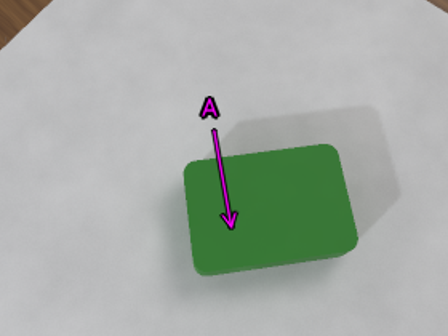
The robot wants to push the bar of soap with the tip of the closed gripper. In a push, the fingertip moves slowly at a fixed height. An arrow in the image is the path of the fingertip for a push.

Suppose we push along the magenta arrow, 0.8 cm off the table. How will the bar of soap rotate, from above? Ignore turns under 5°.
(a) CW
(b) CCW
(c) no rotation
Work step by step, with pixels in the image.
The push goes from [214, 130] to [231, 226].
In the image, it goes mostly down.
The center of mass is at [266, 208].
The push's line passes left of the center of mass.
Pushing down, left of the center of mass, turns it counterclockwise.
Answer: b
